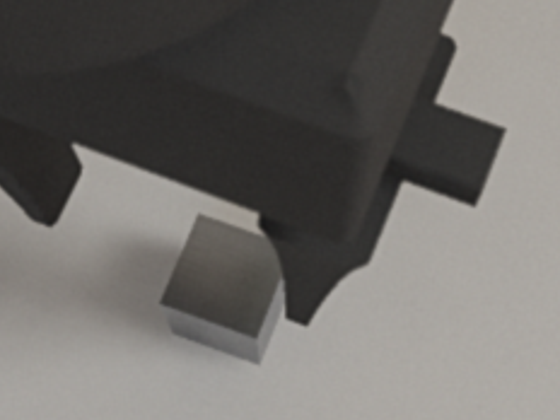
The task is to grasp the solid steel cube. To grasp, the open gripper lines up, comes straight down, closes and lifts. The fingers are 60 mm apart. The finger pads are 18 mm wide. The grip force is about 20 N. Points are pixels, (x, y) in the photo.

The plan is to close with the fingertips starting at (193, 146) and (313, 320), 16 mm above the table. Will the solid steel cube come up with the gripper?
No.
